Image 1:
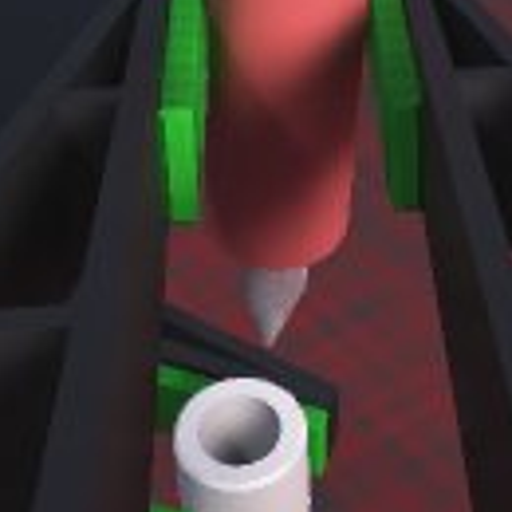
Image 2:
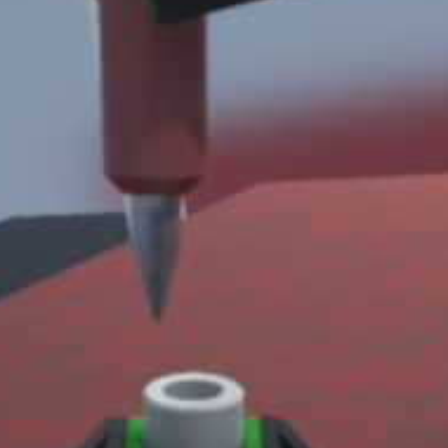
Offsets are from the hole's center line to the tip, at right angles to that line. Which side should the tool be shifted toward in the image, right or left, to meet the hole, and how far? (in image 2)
Right, 3.8 mm
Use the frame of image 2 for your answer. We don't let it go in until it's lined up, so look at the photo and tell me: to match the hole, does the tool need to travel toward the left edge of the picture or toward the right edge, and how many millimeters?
Toward the right edge, 3.8 mm
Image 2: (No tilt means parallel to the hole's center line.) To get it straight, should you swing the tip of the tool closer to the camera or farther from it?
farther
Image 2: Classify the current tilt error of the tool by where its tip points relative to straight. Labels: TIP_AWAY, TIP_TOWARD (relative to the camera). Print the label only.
TIP_TOWARD
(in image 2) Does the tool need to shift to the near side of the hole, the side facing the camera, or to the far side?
near
